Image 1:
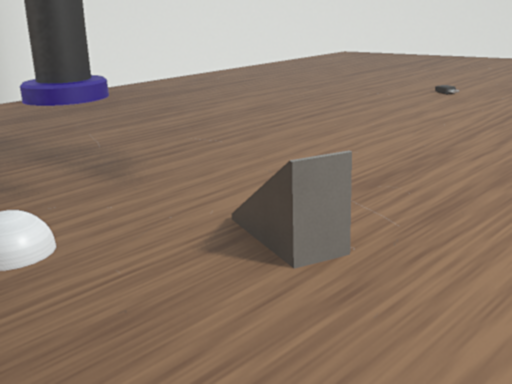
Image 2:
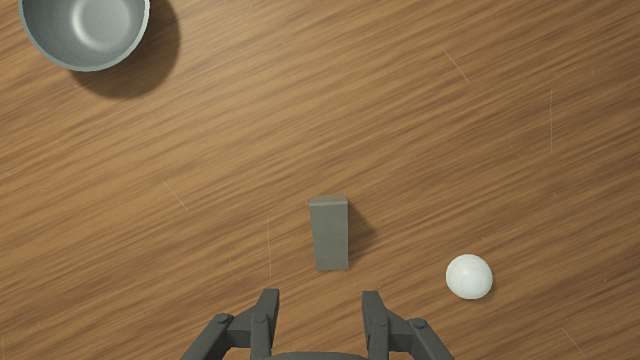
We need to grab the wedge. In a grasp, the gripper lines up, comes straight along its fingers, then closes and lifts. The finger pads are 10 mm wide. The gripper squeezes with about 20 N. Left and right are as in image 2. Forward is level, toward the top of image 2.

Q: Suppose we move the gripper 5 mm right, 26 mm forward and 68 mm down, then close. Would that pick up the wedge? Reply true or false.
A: false
